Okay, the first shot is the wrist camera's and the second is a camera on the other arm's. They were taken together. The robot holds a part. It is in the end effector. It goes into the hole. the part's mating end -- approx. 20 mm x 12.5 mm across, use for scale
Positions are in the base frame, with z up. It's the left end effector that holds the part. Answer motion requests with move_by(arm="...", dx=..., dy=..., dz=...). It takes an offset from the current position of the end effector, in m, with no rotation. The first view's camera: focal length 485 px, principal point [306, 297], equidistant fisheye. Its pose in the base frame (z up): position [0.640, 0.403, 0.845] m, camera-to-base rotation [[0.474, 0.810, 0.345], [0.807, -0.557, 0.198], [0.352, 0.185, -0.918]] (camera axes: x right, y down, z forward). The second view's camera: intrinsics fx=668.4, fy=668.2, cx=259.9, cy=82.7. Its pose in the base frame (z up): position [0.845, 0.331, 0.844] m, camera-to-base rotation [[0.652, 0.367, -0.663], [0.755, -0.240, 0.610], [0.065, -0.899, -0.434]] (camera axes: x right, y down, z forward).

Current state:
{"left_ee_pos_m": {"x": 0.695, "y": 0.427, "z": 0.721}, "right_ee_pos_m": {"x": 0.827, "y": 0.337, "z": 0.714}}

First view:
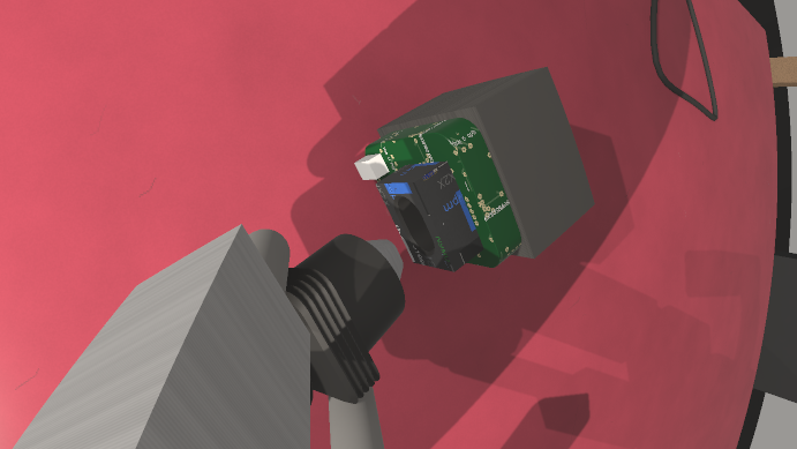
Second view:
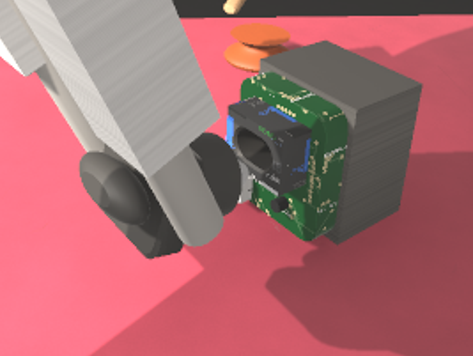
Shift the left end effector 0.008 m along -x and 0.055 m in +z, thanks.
move_by(arm="left", dx=-0.008, dy=0.000, dz=0.055)

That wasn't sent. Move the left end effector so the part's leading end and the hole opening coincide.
move_by(arm="left", dx=-0.004, dy=0.010, dz=0.002)
